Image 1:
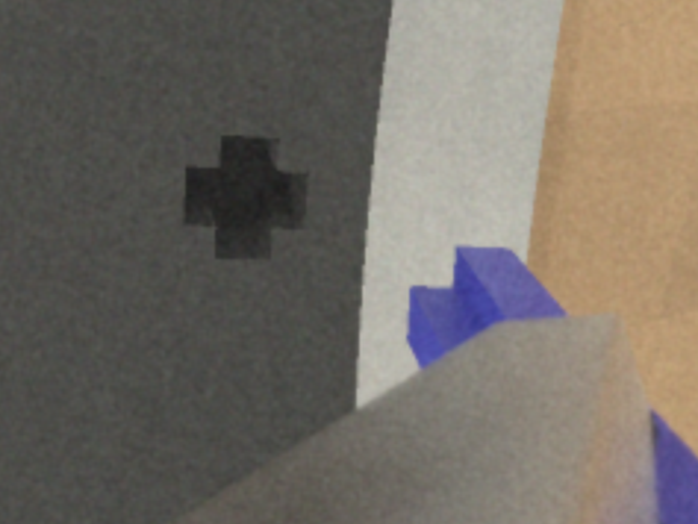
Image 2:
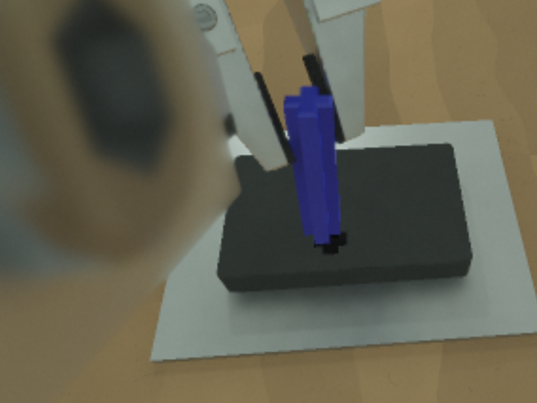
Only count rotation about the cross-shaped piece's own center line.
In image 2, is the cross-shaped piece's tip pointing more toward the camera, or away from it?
away
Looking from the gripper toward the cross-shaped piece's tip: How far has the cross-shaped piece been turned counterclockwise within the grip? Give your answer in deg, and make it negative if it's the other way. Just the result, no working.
-24
